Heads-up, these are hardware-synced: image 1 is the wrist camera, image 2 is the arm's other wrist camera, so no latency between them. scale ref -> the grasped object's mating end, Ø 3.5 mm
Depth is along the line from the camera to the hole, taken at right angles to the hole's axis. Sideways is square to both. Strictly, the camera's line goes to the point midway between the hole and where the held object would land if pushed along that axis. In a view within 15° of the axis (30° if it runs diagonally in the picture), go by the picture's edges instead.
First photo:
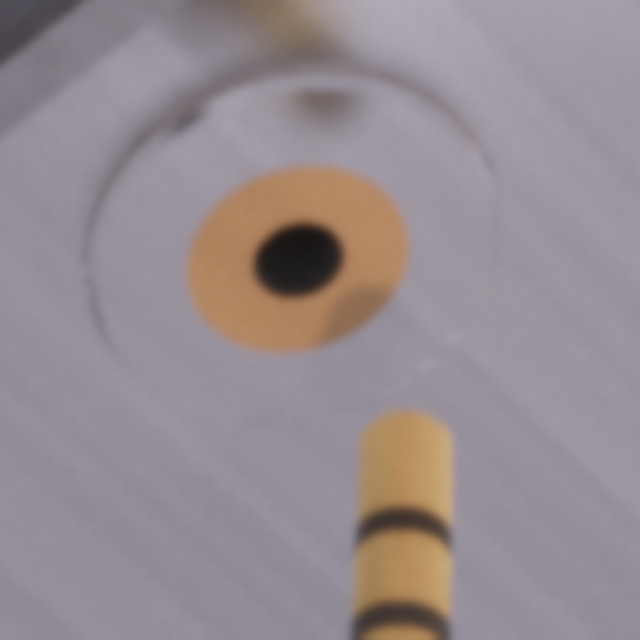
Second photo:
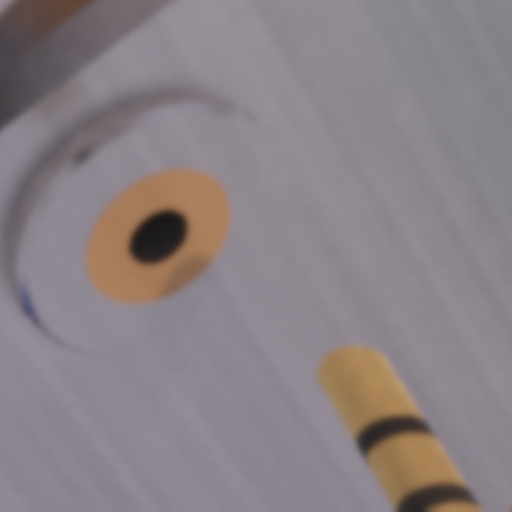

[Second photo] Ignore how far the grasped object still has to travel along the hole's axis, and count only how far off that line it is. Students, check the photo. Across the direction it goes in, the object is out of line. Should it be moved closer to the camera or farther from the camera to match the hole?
Closer

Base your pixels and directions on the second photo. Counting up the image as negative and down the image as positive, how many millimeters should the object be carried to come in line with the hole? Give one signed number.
+2 mm

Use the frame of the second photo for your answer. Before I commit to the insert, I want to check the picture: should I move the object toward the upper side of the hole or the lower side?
Move it toward the lower side in the picture.

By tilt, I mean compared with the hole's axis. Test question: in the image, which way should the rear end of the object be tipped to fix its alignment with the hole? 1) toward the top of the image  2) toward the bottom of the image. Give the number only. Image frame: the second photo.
1

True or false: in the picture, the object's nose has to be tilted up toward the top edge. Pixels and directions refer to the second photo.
False
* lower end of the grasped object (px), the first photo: (406, 429)
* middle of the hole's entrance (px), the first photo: (298, 259)
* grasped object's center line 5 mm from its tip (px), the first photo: (402, 555)
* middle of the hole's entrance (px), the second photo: (158, 236)
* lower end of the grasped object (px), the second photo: (345, 359)
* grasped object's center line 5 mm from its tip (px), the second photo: (401, 450)
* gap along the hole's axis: 10 mm
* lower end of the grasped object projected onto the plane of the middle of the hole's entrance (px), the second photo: (201, 226)
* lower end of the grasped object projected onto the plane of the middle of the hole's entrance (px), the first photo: (364, 244)

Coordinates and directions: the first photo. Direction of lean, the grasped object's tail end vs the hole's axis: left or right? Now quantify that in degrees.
13 degrees left

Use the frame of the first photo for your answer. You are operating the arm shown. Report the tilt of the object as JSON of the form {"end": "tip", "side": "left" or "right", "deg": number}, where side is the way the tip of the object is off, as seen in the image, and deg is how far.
{"end": "tip", "side": "right", "deg": 13}
